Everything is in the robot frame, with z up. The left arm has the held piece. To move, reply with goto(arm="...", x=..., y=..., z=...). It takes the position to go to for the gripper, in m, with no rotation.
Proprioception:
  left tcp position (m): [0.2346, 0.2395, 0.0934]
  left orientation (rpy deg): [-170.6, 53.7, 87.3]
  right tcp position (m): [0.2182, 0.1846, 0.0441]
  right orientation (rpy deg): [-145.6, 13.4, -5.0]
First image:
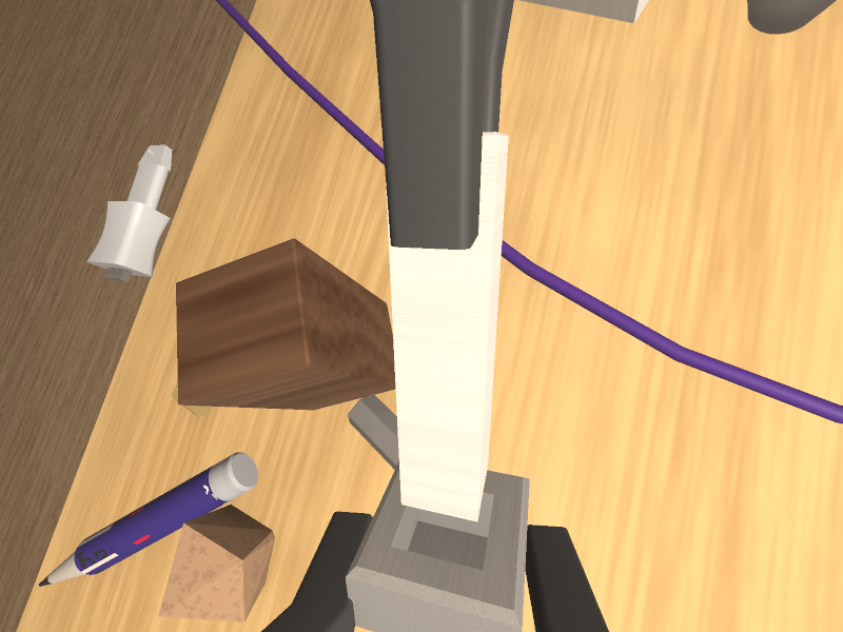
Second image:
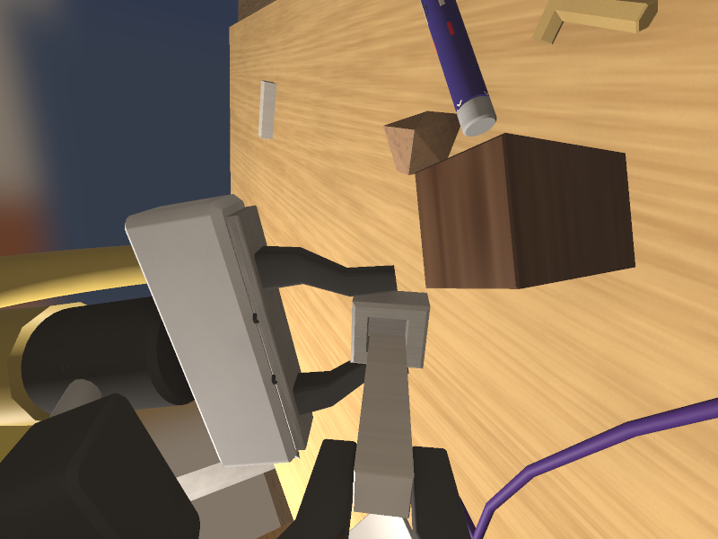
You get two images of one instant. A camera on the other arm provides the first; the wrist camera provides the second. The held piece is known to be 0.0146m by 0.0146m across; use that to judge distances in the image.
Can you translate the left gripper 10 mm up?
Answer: goto(arm="left", x=0.2346, y=0.2395, z=0.1034)
